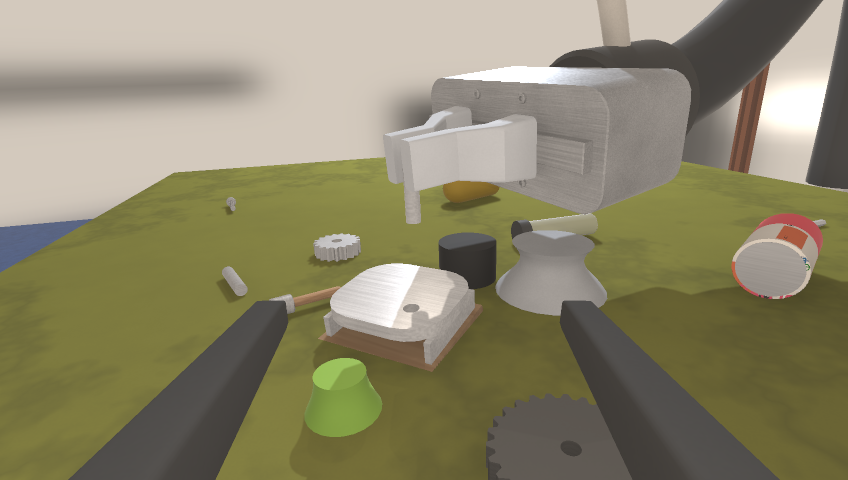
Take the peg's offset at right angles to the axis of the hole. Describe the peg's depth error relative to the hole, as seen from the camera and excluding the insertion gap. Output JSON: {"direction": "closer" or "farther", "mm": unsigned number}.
{"direction": "farther", "mm": 28}
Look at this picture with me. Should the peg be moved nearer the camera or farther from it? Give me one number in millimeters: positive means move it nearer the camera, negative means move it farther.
+28 mm
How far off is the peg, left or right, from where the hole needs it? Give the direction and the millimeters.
5 mm right
